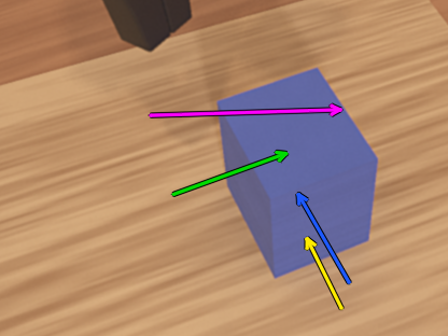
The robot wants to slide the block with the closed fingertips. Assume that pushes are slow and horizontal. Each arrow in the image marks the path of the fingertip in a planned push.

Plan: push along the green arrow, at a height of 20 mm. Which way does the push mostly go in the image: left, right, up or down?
right

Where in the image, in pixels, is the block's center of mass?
(295, 173)

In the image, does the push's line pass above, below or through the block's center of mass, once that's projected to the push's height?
Above it

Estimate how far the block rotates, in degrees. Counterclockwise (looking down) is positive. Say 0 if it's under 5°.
-51
